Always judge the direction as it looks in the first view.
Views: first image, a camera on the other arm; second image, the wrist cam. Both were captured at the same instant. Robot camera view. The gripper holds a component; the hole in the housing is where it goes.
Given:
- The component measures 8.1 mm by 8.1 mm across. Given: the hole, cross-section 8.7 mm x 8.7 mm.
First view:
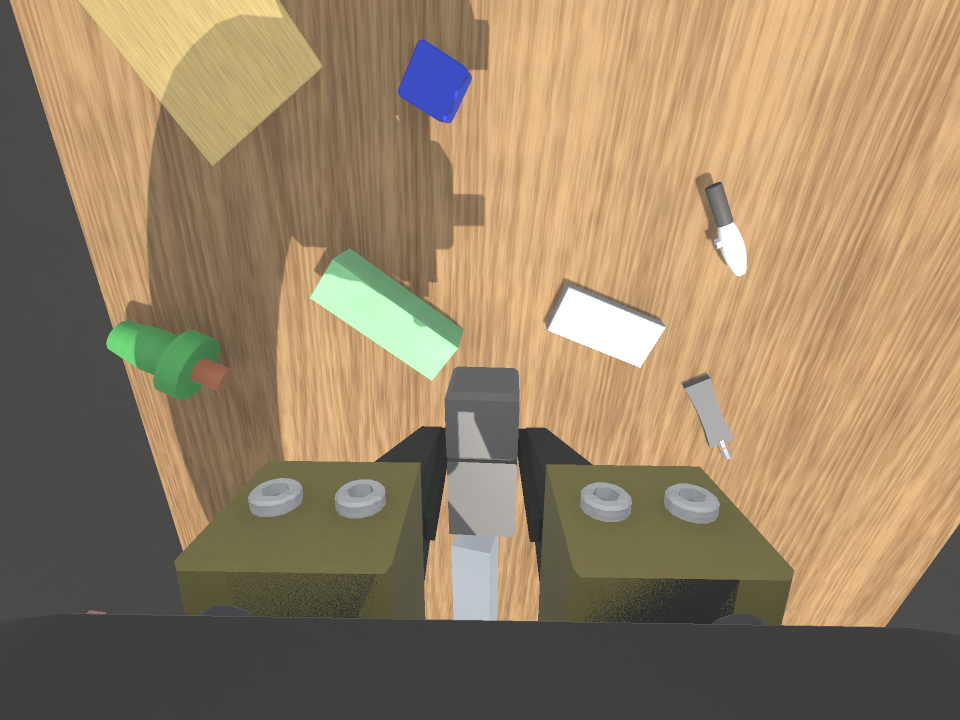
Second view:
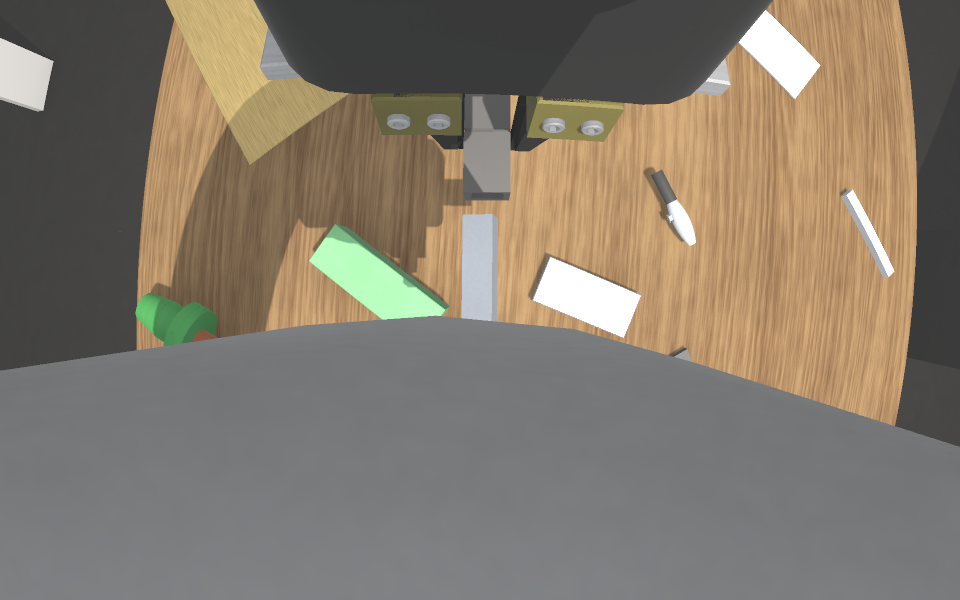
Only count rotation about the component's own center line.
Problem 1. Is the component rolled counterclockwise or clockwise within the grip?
Clockwise
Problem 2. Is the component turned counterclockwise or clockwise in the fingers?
Clockwise
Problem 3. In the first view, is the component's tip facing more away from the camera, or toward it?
Toward
